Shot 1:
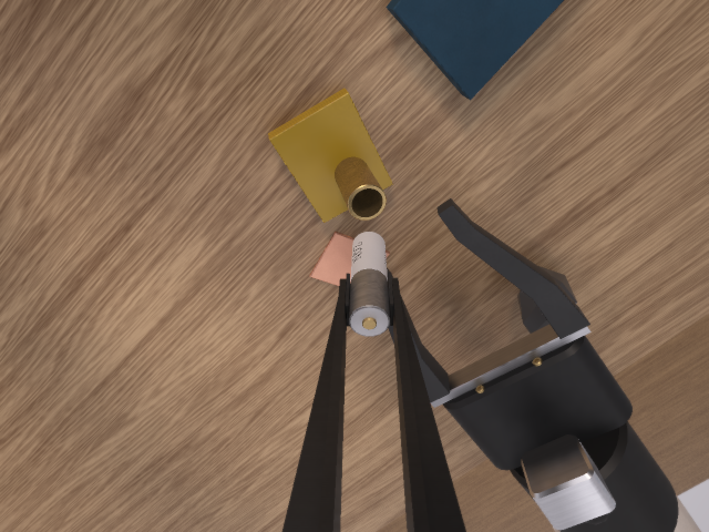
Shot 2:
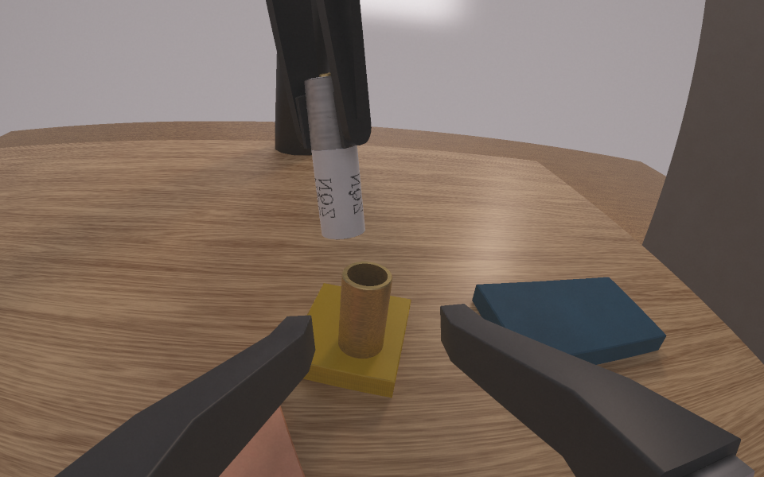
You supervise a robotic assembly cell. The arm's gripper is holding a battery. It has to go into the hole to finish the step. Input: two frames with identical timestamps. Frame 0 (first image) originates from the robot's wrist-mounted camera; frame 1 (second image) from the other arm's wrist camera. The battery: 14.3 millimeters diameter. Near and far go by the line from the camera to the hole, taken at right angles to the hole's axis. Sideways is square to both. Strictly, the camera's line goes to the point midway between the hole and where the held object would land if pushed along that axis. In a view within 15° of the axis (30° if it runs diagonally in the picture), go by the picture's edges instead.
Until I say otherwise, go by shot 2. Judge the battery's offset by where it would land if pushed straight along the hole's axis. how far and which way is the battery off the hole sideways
9.3 mm left

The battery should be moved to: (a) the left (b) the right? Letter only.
b

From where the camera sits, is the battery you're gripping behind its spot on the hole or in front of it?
In front

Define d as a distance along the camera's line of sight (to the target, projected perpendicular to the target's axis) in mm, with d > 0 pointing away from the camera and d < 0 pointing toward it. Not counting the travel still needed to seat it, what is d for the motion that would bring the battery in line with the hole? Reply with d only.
5.9

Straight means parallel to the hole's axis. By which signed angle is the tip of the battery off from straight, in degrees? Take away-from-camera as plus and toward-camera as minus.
-9°

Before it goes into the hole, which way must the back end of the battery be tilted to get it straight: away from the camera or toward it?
The back end must be tilted 9° toward the camera.

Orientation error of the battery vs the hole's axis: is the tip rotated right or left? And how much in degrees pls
right, 10 deg

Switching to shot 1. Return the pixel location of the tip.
(368, 245)

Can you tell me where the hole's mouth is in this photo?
(367, 203)

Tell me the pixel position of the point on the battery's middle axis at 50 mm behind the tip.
(369, 322)

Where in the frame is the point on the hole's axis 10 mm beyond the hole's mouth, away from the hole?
(372, 213)

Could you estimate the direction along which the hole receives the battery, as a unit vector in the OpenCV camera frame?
[-0.22, -0.57, 0.79]

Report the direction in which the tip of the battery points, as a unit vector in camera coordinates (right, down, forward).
[0.02, -0.57, 0.82]

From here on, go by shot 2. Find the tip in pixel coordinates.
(343, 232)

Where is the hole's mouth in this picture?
(367, 274)

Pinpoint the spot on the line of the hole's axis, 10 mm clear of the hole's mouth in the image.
(369, 250)

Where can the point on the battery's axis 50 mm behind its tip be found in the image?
(327, 77)

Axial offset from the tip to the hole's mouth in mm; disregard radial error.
19.3 mm

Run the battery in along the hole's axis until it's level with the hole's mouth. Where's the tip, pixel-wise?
(340, 281)

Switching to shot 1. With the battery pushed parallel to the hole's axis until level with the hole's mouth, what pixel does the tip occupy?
(359, 223)
